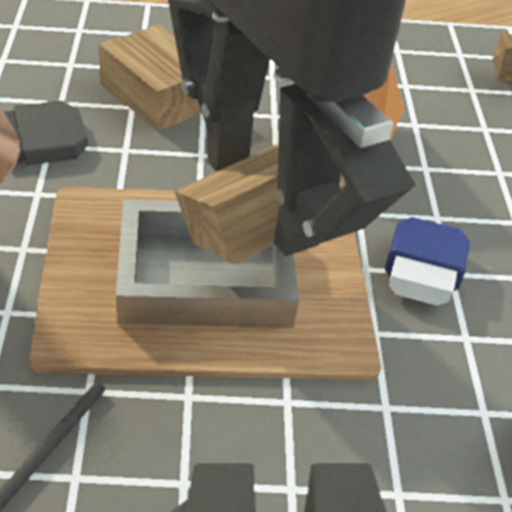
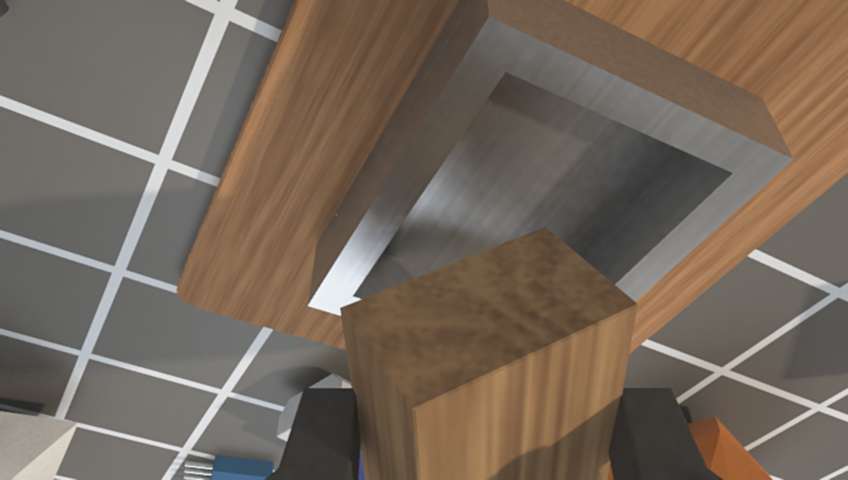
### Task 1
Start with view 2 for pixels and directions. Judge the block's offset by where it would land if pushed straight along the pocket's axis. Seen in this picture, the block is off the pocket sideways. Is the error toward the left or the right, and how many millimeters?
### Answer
Toward the left, 13.1 mm

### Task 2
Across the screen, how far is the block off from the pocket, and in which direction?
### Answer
13.1 mm to the left

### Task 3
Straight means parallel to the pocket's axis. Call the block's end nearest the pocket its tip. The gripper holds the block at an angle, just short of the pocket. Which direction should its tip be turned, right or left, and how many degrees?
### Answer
Right, 30.3 degrees

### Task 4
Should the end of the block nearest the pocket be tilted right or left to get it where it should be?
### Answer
right

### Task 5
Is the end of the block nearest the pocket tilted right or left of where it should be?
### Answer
left

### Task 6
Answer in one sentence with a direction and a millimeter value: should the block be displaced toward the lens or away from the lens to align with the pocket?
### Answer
It should be displaced 15.7 mm toward the lens.

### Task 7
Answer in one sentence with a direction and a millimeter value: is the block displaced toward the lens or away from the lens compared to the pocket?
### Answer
It is displaced 15.7 mm away from the lens.

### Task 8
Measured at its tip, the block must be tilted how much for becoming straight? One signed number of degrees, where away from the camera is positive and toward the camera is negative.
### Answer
-6.9°

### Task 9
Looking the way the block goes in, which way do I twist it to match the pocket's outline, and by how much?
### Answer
Clockwise, 26.7°
